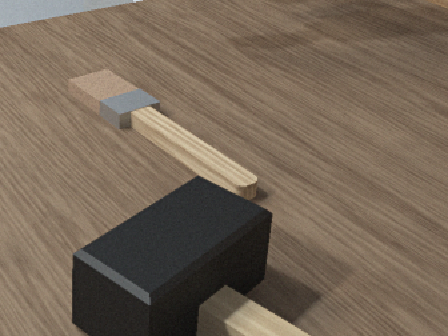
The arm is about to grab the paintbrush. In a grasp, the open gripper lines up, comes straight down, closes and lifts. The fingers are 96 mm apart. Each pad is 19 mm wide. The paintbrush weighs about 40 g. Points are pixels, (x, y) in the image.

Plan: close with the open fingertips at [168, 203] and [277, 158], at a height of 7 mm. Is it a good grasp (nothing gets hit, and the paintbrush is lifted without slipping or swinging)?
Yes.
